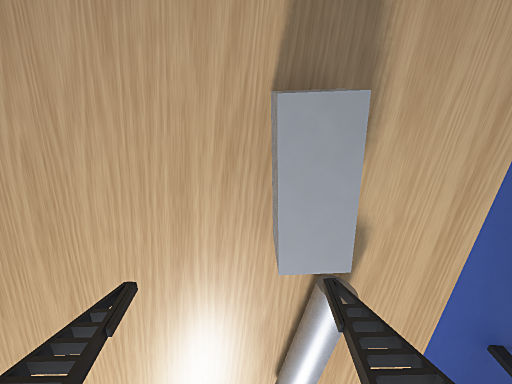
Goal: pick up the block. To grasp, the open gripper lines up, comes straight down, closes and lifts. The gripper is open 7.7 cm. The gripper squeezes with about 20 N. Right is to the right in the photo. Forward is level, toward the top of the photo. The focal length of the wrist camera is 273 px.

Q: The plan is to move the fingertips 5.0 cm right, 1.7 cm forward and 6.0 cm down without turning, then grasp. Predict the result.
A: The fingers miss it, and close on air.
